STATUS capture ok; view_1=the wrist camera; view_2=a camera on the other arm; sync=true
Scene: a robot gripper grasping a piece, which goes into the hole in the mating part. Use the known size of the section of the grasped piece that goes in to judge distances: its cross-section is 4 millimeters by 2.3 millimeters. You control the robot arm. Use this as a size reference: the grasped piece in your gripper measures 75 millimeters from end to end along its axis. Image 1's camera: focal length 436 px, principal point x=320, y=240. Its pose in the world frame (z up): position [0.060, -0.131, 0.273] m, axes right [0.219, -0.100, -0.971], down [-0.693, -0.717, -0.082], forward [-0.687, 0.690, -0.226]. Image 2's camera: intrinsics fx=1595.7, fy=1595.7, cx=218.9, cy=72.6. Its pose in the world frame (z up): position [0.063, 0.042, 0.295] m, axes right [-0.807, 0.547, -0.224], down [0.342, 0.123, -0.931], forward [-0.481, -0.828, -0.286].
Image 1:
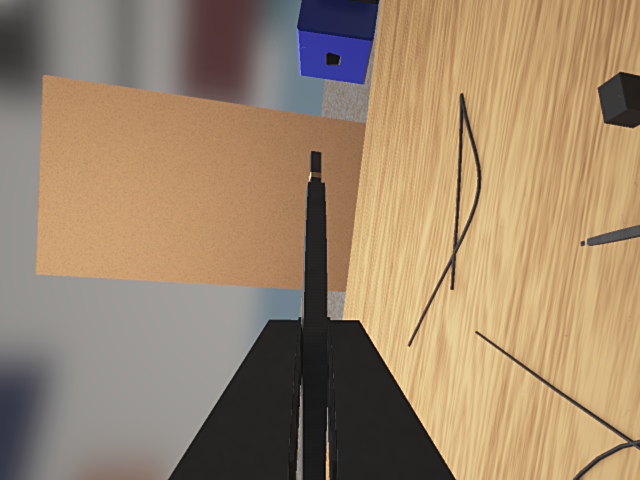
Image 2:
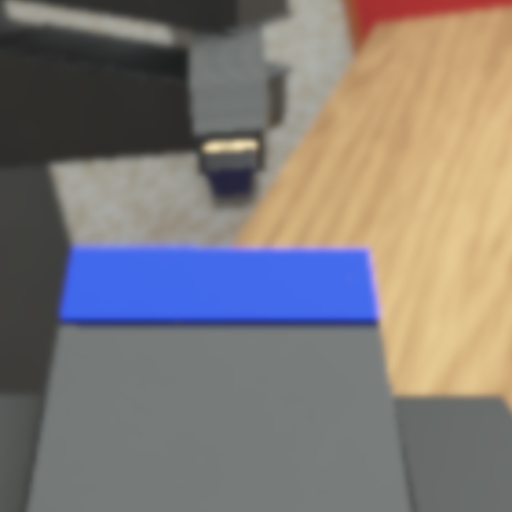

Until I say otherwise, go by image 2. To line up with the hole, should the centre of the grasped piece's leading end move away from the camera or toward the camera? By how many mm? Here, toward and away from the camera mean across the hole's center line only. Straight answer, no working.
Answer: Away, 0.5 mm
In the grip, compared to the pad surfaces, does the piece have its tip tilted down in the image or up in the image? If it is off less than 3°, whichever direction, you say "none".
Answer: none
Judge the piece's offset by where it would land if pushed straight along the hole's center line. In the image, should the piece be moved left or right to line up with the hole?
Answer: Left
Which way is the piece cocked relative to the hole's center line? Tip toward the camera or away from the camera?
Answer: Toward
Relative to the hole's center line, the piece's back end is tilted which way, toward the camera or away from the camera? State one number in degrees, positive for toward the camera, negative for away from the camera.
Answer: -8
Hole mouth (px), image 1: x=333, y=59
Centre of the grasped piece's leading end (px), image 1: x=315, y=154
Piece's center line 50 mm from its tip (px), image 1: x=313, y=401
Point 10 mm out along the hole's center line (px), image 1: x=326, y=101
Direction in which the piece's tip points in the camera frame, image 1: [0.01, -0.98, 0.18]
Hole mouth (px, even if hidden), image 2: x=221, y=356
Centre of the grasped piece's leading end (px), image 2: x=231, y=182
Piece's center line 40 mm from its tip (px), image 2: x=229, y=48
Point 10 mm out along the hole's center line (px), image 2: x=221, y=272
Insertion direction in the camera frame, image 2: [-0.01, 0.40, -0.92]
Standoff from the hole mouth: 22.1 mm
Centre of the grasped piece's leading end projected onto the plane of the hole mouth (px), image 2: x=231, y=349
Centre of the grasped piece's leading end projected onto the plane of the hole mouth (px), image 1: x=330, y=61
